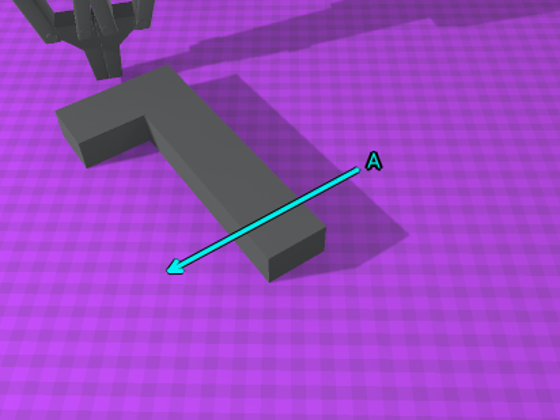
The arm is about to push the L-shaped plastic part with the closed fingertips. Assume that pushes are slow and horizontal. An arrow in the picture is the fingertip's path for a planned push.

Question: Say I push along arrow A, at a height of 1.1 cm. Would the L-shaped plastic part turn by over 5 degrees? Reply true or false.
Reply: true

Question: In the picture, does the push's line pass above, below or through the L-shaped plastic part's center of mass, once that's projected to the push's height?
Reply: Below it

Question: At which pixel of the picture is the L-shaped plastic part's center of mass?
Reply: (189, 153)

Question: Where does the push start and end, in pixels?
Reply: From (357, 169) to (169, 271)
